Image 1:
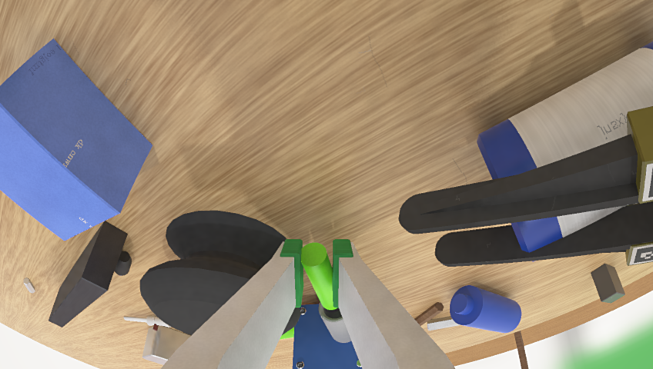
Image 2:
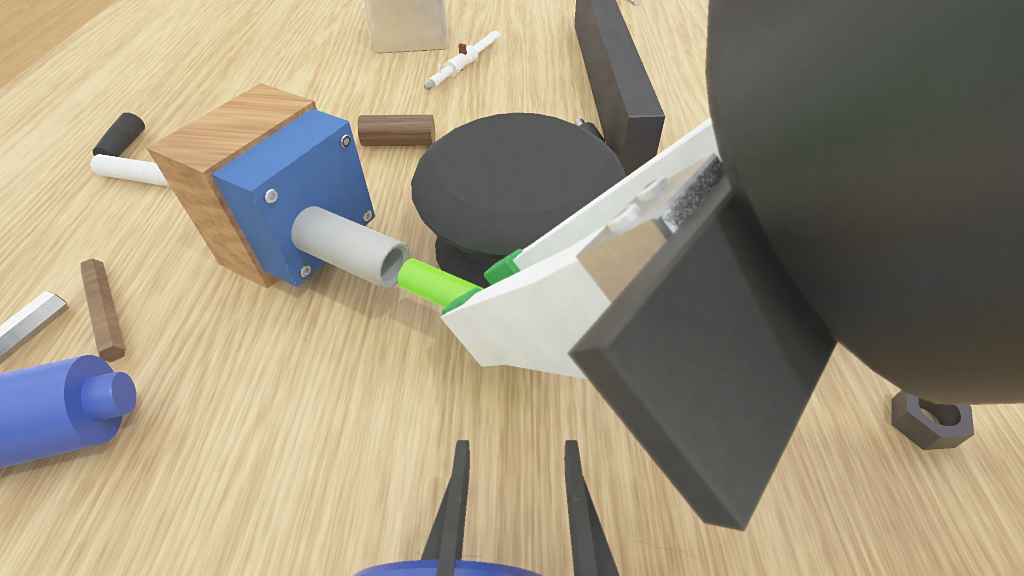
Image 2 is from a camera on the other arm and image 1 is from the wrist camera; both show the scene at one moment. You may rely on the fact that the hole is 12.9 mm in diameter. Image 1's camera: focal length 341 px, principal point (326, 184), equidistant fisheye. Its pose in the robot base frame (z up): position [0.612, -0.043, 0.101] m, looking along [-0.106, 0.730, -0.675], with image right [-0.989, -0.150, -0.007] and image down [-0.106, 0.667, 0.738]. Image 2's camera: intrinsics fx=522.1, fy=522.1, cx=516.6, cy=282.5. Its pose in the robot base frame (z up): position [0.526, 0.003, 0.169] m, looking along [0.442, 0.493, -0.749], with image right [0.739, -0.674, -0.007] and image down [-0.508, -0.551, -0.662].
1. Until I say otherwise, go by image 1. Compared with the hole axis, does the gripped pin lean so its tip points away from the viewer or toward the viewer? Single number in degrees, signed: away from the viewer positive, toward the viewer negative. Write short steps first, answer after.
Tip at (331, 299)
30 mm back along its center line: (321, 275)
If it were straight, that would be at (321, 275)
The difference has a component of 0.0 px away from the viewer
At about 1.86 px/mm, that's 0.0 / 1.86 = 0.0 mm
Its back end leans asin(0.0 / 30) = 0° that way
So: 0
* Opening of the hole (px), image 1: (334, 306)
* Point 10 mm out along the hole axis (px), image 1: (331, 300)
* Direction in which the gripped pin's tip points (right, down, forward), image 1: [0.17, 0.67, 0.73]
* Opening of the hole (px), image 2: (394, 265)
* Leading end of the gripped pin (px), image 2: (408, 273)
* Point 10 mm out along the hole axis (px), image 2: (416, 275)
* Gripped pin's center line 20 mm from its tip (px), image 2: (453, 293)
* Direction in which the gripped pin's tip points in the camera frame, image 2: [-0.87, -0.36, 0.33]
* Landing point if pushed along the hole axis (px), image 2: (397, 268)
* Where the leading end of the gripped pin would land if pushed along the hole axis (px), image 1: (333, 303)
